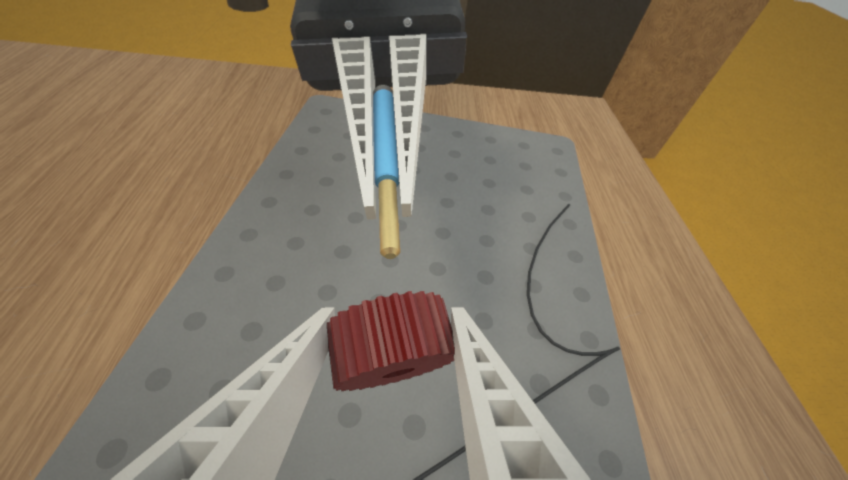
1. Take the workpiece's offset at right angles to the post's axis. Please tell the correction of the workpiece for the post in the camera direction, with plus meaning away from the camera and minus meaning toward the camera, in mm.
+7.5 mm
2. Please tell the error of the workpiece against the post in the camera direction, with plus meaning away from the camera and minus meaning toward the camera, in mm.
-7.5 mm
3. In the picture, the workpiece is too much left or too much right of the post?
Too much left
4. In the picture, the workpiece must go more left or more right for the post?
More right
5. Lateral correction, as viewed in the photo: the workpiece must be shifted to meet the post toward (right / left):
Right
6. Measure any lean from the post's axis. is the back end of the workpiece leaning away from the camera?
yes
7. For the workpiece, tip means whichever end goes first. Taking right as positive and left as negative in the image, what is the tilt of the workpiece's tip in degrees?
-10°
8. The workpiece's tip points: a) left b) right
a
